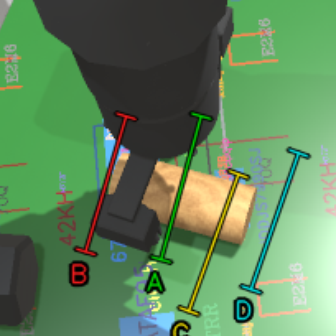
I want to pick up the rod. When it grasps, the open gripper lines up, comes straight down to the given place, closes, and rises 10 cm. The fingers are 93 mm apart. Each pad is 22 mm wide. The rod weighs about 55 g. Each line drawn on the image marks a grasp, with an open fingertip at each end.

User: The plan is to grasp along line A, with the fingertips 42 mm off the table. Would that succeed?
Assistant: No
